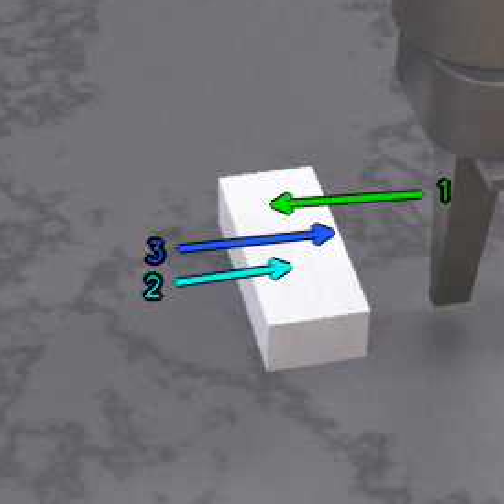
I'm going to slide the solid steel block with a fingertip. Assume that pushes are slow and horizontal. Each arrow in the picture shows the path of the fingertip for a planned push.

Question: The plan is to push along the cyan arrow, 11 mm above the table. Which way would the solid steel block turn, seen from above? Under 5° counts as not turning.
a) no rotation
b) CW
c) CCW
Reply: a
